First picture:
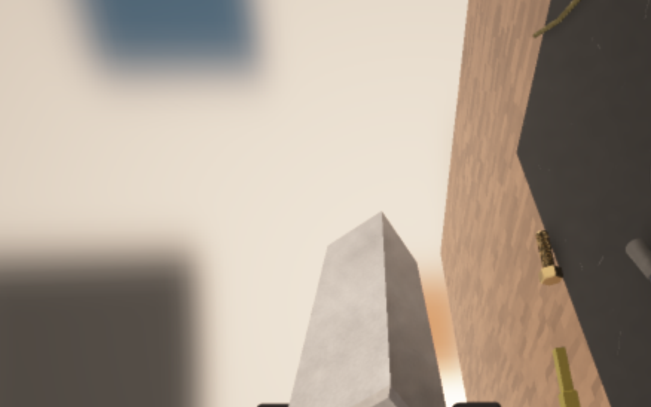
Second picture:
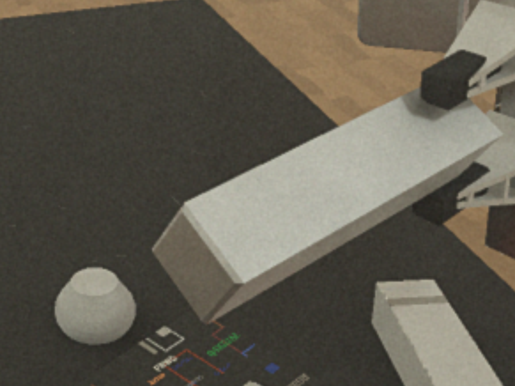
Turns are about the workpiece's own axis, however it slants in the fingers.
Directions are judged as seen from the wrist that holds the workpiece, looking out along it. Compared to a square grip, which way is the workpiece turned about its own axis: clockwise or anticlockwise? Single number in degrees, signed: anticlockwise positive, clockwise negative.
32

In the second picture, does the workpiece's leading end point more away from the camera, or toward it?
Toward

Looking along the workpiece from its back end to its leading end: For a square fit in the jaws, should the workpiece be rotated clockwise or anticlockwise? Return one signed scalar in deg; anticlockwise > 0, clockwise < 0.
-32
